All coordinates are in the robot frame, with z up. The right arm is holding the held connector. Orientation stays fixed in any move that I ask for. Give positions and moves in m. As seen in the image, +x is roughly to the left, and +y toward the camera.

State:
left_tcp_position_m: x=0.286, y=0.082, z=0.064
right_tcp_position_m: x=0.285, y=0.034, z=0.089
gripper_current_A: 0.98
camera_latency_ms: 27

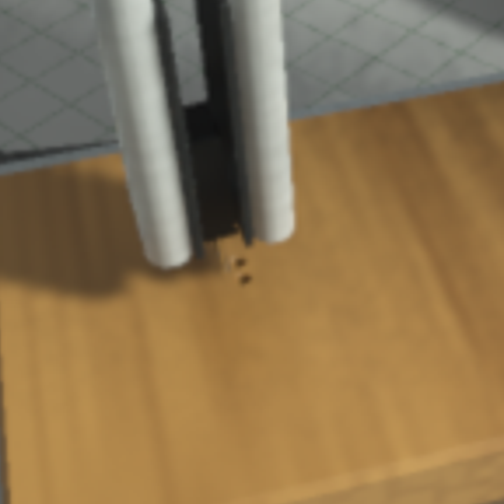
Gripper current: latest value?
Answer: 0.98 A
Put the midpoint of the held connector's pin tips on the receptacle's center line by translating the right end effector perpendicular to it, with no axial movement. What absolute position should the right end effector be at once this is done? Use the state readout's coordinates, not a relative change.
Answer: x=0.283, y=0.036, z=0.089
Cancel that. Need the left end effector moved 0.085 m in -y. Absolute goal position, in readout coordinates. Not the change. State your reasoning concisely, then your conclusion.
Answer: Now at x=0.286, y=0.082, z=0.064
Move by x=0.000, y=-0.085, z=0.000
x: 0.286 + 0.000 = 0.286
y: 0.082 - 0.085 = -0.003
z: 0.064 + 0.000 = 0.064
So: x=0.286, y=-0.003, z=0.064
